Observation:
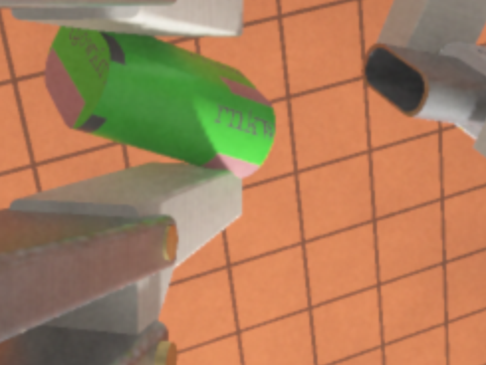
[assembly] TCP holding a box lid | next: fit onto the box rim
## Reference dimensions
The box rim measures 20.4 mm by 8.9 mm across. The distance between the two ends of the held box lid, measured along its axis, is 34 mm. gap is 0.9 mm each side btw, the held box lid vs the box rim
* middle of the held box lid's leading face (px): (235, 120)
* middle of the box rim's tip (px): (393, 78)
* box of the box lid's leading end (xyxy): [199, 68, 277, 178]
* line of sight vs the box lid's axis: 55 degrees
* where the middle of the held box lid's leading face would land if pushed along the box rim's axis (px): (344, 134)
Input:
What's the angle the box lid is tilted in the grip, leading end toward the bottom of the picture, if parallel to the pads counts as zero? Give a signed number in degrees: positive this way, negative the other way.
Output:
17
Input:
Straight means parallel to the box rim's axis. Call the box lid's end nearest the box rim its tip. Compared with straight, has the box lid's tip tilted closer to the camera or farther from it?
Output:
Farther from the camera.
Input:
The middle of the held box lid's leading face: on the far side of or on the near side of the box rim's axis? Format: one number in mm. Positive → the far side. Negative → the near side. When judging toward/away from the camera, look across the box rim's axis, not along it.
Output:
12.4
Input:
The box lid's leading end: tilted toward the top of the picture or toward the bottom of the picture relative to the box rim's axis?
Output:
down
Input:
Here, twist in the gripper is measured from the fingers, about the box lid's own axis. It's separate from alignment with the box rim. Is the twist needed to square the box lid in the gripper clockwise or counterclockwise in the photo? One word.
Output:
counterclockwise
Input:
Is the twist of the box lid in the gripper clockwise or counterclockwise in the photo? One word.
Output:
clockwise
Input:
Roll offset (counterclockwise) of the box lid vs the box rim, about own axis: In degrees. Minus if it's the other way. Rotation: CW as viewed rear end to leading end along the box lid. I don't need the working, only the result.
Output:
-1
